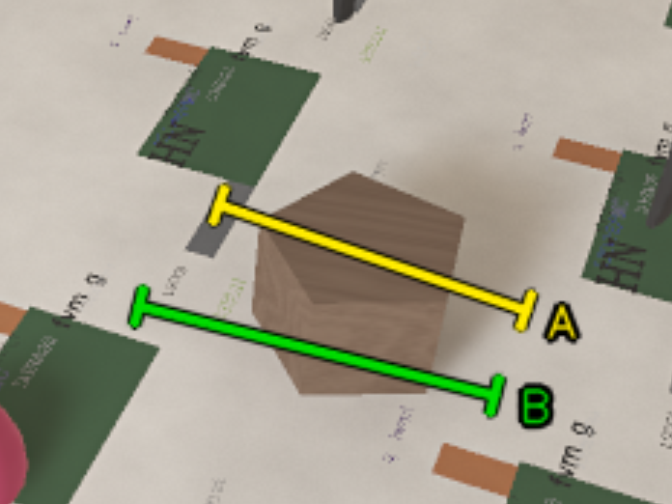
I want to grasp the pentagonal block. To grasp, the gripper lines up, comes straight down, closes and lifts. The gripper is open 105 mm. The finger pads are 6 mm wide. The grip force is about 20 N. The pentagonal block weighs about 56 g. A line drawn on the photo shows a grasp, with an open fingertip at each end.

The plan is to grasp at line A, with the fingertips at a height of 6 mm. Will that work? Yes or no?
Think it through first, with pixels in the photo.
Open fingertips: [219, 205] and [526, 310]
Way in: clear.
The fingers overlap it by 32 mm from their tips.
They only catch its edge, so the first finger pushes it aside.
Answer: No
